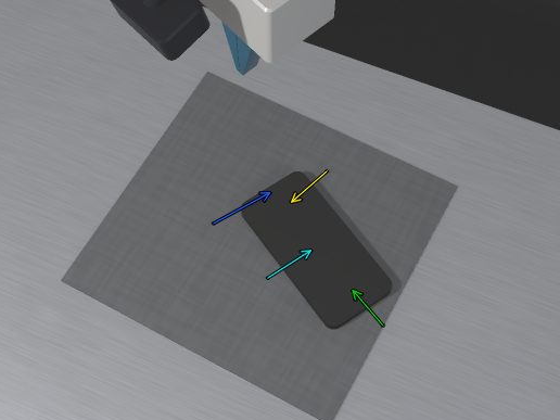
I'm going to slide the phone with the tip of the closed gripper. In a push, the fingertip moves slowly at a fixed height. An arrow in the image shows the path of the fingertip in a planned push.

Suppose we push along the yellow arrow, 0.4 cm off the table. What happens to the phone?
It slides, and turns counterclockwise by about 20° (seen from above).
